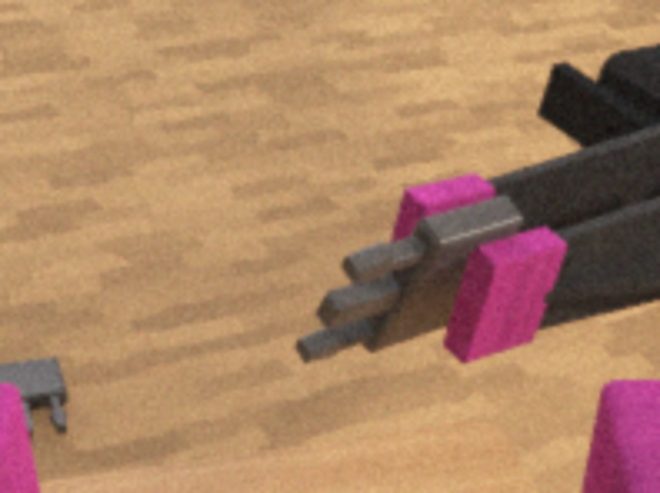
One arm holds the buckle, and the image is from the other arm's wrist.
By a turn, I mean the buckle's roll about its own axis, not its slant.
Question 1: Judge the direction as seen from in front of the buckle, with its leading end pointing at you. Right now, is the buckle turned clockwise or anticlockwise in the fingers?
Clockwise

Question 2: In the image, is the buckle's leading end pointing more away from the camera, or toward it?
Toward

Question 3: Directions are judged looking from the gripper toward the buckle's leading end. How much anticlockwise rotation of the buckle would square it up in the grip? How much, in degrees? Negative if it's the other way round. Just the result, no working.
-18

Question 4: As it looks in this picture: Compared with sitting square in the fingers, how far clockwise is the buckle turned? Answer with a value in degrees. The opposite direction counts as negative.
18
